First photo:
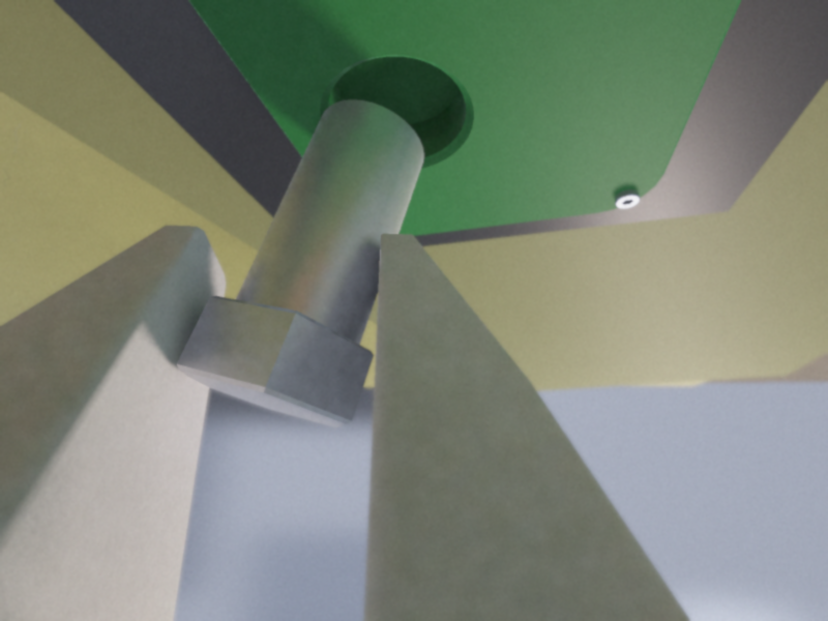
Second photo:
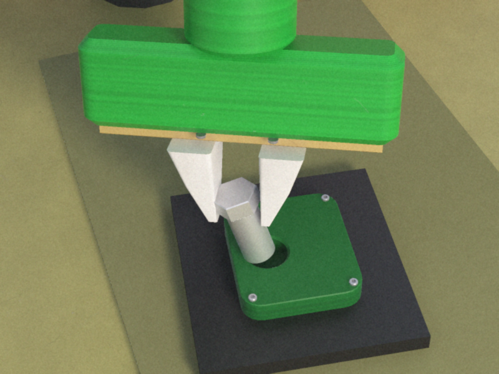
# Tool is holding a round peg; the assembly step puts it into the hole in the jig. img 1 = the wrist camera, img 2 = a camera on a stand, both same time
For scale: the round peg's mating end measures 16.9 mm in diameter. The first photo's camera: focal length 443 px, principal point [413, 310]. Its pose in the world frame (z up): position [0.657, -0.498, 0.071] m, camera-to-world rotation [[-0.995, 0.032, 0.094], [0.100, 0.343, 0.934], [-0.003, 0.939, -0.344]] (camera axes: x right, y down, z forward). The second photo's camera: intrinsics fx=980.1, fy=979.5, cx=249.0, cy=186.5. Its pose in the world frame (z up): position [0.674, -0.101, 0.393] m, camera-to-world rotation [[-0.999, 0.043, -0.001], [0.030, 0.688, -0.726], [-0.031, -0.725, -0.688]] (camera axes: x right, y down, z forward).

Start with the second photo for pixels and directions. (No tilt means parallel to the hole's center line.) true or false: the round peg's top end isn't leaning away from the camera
false
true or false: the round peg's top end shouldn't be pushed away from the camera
true
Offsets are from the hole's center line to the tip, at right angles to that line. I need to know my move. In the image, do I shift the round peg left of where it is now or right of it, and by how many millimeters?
Right of it, 4.2 mm
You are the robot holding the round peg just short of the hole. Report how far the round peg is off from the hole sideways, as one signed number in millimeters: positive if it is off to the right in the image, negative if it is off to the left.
-4.2 mm
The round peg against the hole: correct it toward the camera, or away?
away
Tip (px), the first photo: [371, 144]
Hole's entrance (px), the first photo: [397, 122]
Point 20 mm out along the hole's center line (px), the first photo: [395, 236]
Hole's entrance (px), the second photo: [267, 251]
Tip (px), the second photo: [259, 251]
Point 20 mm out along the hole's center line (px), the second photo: [266, 224]
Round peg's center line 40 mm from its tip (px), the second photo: [235, 195]
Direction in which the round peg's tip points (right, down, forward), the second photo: [0.30, 0.72, 0.62]
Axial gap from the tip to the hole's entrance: 2.5 mm
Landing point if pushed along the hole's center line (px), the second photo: [259, 254]
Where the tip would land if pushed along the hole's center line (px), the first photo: [372, 132]
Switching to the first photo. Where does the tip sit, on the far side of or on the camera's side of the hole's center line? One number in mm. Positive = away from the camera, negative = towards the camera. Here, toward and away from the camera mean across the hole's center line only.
2.5
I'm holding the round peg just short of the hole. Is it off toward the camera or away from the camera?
It's off away from the camera.
